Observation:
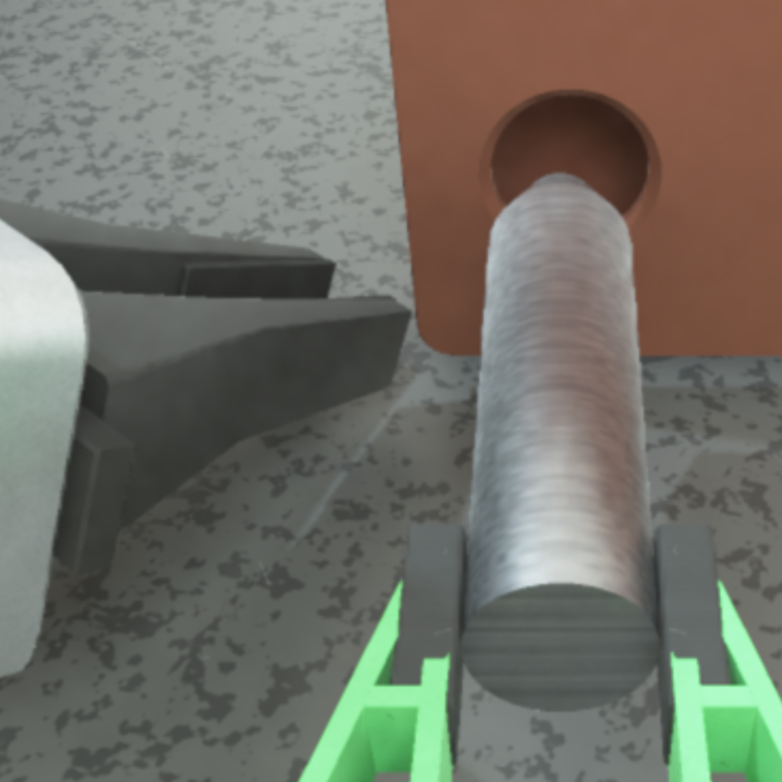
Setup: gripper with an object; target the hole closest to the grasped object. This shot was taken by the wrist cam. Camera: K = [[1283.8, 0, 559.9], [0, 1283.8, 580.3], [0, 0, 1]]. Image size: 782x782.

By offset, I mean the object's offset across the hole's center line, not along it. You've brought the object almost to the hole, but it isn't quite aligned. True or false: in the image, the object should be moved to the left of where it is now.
False
